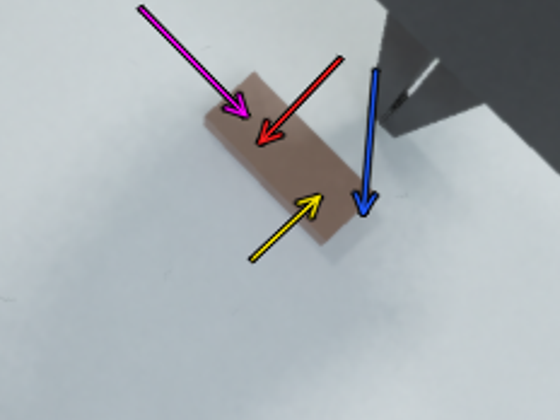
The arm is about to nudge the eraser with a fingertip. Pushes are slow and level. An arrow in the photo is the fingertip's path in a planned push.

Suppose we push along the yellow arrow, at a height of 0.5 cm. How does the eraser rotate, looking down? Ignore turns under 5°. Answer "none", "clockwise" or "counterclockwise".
counterclockwise
